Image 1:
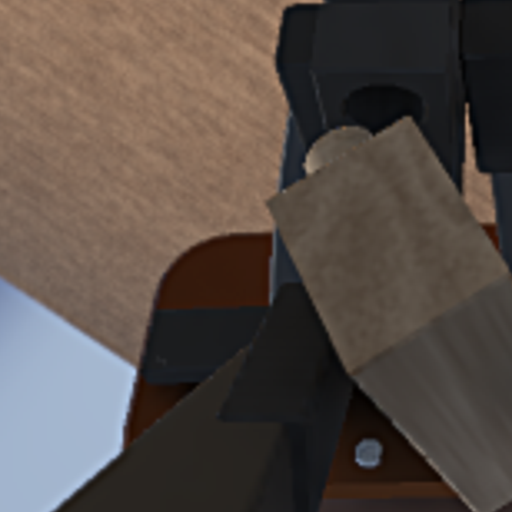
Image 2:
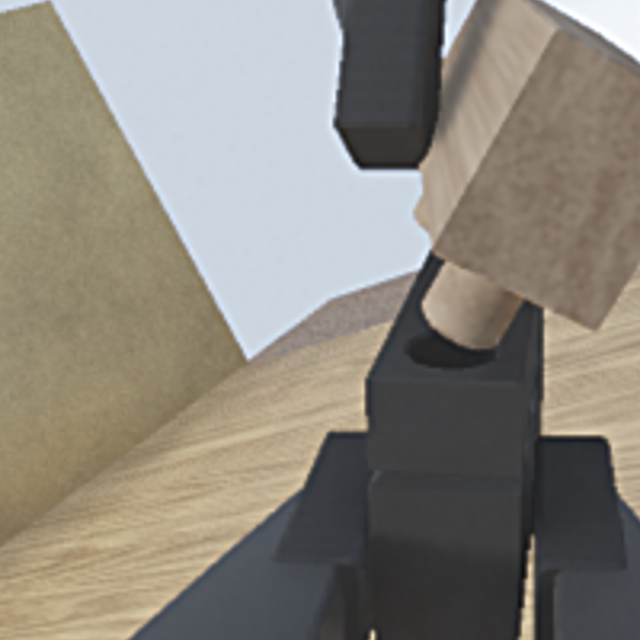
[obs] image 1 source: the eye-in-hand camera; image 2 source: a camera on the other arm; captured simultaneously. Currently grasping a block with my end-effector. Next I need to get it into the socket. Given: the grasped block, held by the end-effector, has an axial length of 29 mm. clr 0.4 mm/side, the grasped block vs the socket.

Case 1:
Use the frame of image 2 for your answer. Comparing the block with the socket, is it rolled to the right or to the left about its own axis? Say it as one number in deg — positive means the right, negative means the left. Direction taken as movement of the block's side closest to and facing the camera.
+12
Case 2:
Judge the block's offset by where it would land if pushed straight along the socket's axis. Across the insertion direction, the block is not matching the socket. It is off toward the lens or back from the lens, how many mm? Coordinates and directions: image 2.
Toward the lens, 1.7 mm.
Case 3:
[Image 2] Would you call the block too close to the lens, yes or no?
Yes
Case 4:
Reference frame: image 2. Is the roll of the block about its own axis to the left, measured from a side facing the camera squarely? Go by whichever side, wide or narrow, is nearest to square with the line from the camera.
no
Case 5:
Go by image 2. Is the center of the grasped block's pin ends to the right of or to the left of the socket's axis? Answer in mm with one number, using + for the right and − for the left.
-2.5
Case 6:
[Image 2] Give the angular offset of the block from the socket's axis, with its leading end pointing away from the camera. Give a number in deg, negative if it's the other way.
-1
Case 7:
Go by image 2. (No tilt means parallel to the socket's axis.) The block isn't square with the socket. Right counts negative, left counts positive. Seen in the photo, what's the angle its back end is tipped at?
-29°
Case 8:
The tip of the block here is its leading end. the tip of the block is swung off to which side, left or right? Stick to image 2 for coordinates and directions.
left
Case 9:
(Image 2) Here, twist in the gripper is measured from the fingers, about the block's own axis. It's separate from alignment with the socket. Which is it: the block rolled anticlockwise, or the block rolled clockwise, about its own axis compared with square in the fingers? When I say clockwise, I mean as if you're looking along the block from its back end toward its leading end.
anticlockwise
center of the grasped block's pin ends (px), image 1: [376, 211]
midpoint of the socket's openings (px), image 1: [396, 179]
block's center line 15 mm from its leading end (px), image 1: [434, 312]
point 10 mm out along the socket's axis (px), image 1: [391, 257]
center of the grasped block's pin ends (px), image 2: [447, 273]
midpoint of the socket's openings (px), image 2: [471, 294]
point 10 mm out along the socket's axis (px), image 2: [470, 204]
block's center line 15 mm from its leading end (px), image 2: [518, 149]
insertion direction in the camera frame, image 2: [-0.01, 0.95, 0.30]
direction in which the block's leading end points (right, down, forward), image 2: [-0.49, 0.84, 0.22]
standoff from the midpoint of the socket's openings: 3.0 mm
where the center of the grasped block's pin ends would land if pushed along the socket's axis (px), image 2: [447, 301]
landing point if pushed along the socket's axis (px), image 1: [378, 188]
